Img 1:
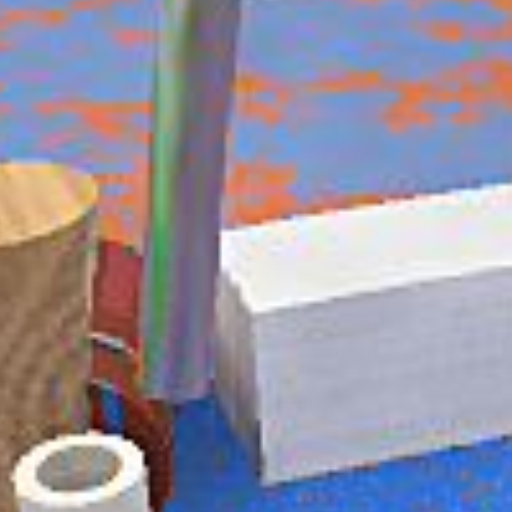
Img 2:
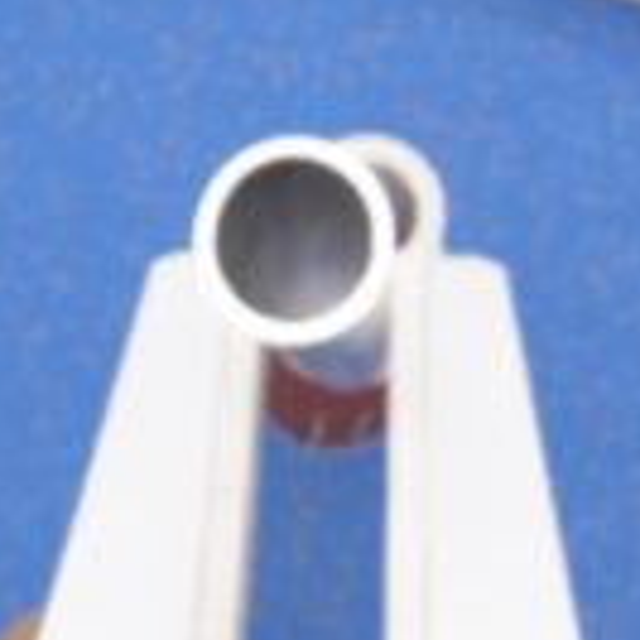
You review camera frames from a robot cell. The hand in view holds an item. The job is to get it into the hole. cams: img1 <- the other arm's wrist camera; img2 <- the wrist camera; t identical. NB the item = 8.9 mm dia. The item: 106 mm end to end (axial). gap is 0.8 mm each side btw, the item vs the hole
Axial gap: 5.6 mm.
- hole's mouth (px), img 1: [78, 468]
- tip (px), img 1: [173, 384]
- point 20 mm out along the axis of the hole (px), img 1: [57, 318]
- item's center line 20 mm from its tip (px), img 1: [183, 229]
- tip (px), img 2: [346, 341]
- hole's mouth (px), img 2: [368, 210]
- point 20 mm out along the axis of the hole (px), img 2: [380, 160]
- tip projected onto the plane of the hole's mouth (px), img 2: [343, 352]
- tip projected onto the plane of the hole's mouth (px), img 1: [177, 424]
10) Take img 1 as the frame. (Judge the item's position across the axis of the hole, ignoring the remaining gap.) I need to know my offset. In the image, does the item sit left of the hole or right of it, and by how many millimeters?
Right of it, 12.3 mm
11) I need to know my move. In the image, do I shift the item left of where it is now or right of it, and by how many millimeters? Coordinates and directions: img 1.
Left of it, 12.3 mm
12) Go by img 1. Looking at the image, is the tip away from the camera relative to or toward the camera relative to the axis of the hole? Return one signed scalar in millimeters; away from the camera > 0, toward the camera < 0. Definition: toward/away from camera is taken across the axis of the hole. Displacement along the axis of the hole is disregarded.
6.9
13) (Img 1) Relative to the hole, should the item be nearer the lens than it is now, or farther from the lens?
Nearer
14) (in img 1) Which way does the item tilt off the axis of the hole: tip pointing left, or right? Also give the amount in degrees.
8 degrees left
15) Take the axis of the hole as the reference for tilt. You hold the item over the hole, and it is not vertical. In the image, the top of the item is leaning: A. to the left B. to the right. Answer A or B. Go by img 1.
B
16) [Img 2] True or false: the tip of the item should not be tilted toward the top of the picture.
True
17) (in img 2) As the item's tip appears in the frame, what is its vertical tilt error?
Tip tilted up
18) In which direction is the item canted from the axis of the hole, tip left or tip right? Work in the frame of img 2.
right
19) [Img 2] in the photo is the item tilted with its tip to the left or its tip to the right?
right
